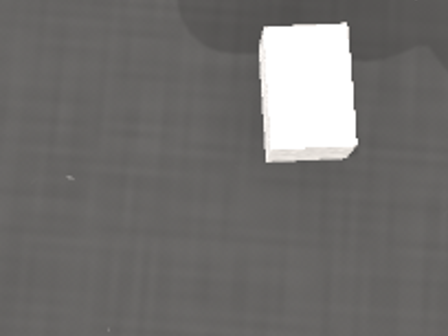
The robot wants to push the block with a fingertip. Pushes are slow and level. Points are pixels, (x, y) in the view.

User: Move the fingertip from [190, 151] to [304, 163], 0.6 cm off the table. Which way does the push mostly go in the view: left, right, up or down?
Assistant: right

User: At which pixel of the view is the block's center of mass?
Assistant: [305, 94]

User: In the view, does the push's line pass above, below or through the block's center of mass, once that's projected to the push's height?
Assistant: Below it

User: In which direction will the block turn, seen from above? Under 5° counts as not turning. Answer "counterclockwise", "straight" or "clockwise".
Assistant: counterclockwise
